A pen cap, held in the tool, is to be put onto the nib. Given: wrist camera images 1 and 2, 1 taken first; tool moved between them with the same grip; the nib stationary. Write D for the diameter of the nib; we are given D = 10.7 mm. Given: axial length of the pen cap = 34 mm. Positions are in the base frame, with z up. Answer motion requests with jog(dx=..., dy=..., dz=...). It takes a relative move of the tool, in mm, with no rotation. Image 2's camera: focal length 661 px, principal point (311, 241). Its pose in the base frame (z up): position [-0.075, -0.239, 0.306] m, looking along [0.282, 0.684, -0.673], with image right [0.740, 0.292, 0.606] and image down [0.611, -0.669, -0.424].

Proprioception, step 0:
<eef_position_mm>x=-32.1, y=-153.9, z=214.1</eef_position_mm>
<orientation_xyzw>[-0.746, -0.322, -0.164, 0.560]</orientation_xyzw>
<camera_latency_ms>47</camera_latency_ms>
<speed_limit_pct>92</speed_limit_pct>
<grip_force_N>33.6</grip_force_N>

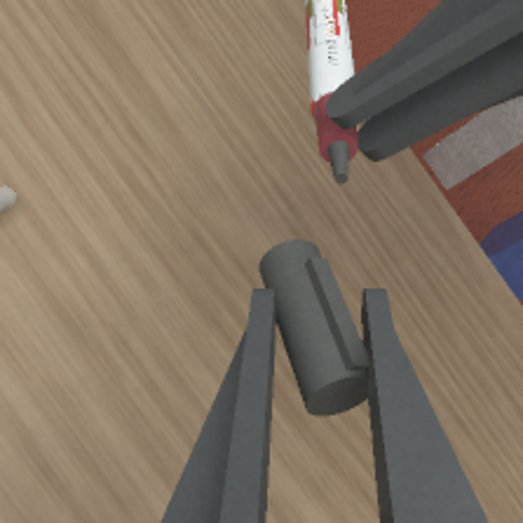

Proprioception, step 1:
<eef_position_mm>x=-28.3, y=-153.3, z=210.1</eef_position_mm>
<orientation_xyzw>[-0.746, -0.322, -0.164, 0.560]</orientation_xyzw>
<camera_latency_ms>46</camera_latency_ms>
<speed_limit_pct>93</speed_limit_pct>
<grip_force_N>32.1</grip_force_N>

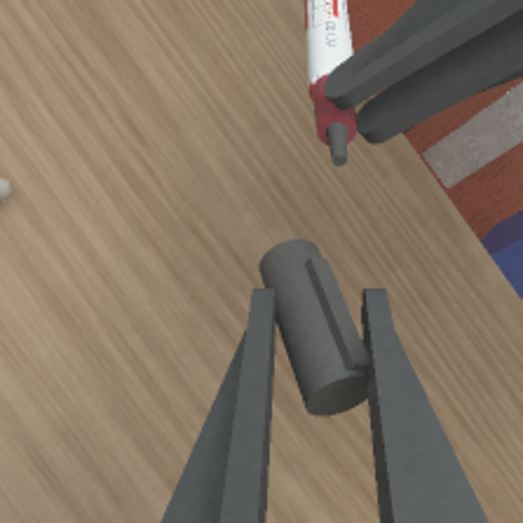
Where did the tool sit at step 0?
x=-32.1, y=-153.9, z=214.1
